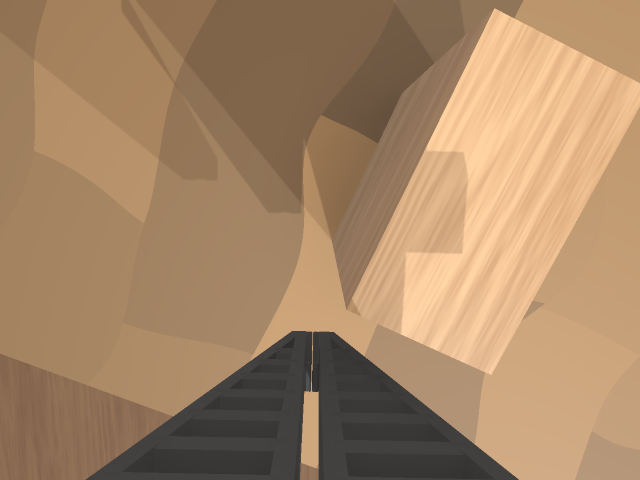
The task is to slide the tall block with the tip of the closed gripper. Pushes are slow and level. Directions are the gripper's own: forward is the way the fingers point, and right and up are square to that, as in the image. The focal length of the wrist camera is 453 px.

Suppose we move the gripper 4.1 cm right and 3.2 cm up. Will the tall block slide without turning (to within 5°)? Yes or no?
No
